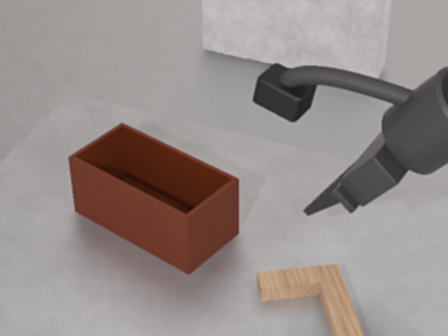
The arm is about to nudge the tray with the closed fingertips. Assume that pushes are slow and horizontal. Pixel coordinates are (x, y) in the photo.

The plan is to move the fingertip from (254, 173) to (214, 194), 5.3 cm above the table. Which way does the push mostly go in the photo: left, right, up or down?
left

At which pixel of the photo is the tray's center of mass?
(154, 200)

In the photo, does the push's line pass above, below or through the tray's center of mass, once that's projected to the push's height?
Below it

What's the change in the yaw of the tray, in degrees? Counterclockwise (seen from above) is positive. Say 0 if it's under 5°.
-15
